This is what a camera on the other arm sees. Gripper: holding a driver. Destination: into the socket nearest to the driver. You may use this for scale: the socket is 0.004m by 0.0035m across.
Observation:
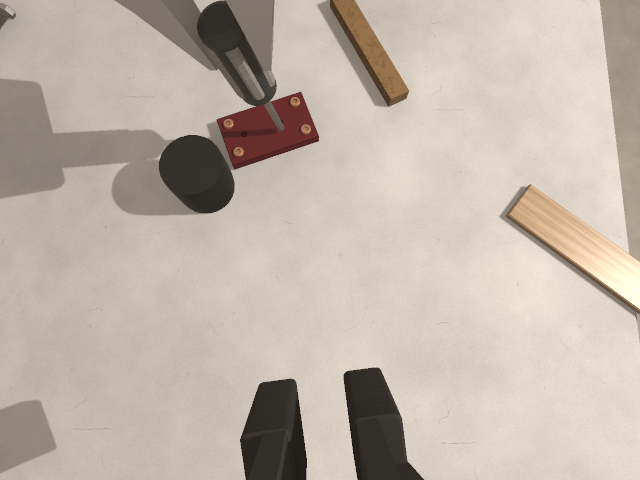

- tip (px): x=281, y=128
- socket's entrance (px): x=280, y=122
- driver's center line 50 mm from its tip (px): x=257, y=87
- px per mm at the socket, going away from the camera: 1.7
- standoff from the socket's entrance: 0.004 m
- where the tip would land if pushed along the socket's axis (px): x=282, y=131
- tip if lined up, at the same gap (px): x=279, y=118
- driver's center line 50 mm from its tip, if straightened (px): x=272, y=71
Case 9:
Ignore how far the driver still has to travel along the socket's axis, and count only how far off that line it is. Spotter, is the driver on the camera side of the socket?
Yes
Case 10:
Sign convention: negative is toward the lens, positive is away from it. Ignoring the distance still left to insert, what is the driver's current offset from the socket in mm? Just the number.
-6
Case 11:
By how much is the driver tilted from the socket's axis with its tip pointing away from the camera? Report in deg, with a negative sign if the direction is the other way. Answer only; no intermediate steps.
6.7
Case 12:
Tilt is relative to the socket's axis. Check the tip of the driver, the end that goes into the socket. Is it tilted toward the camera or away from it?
Away from it
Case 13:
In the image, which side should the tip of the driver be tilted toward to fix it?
Left
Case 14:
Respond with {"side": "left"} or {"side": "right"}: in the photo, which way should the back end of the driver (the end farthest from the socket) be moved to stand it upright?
{"side": "right"}
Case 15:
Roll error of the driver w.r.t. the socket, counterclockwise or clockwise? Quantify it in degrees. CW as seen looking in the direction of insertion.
Unclear from this view: probably between 16.0 deg clockwise and 24.0 deg counterclockwise. I'd look again from closer, or from another side.
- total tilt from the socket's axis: 10.5 deg
